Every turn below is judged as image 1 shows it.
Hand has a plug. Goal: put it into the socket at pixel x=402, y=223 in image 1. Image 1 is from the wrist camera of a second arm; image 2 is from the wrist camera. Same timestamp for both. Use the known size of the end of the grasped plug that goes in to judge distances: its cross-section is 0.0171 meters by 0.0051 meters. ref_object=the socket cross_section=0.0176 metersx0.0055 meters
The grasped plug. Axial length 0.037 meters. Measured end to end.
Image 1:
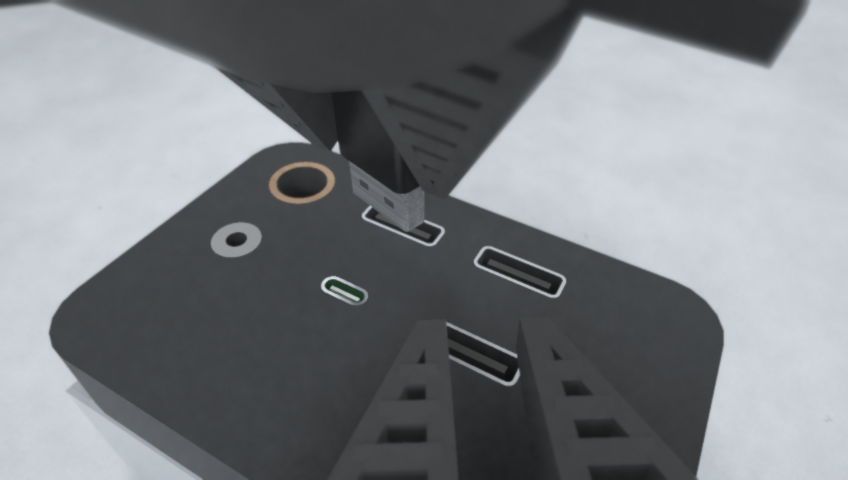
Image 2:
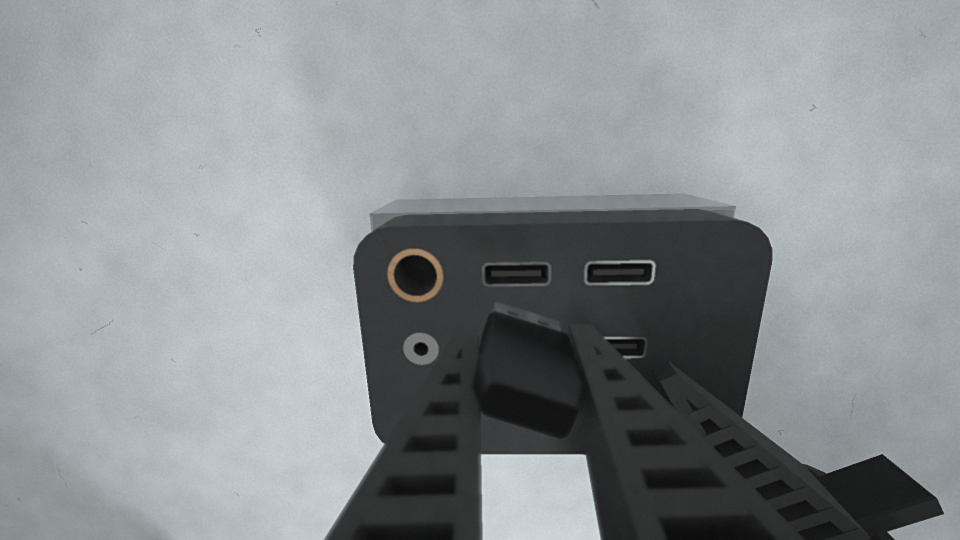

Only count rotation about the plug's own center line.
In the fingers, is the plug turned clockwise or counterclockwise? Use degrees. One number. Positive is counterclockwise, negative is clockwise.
-18
